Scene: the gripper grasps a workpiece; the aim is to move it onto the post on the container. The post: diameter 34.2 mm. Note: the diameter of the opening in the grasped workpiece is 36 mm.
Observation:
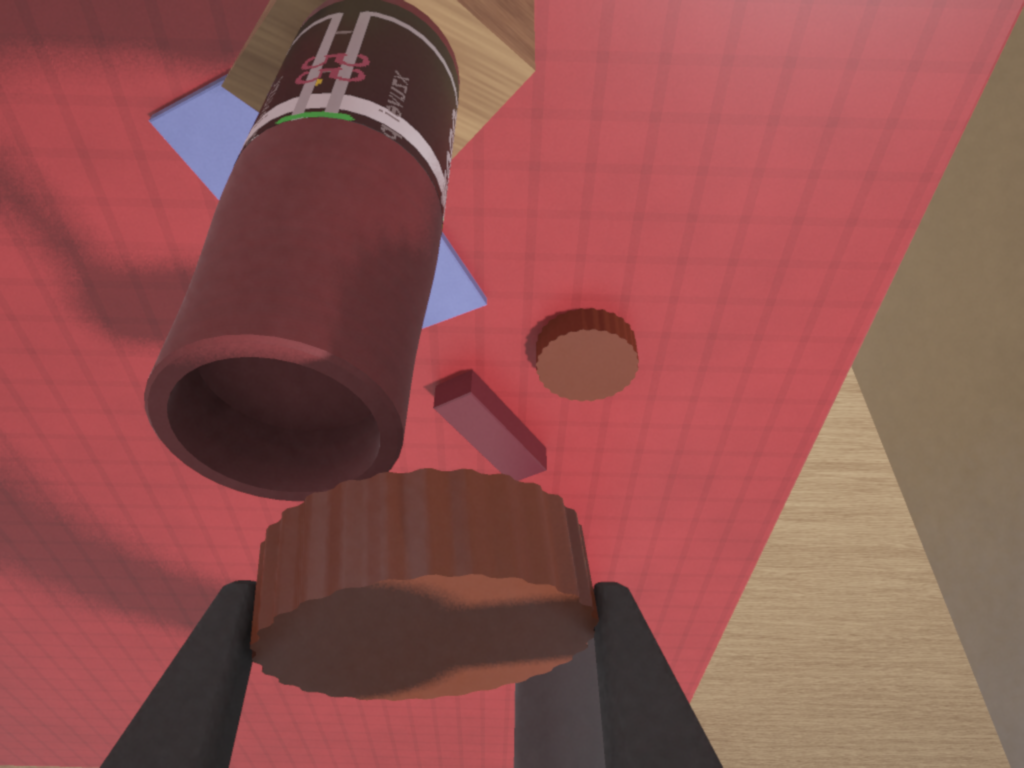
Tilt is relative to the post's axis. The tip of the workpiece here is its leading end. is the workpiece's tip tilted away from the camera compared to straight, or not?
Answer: no
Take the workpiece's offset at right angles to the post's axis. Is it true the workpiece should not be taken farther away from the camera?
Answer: Yes
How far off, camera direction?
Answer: 0.6 mm too far from the camera.
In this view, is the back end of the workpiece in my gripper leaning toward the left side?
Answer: No
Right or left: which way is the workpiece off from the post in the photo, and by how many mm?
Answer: Right, 21.8 mm
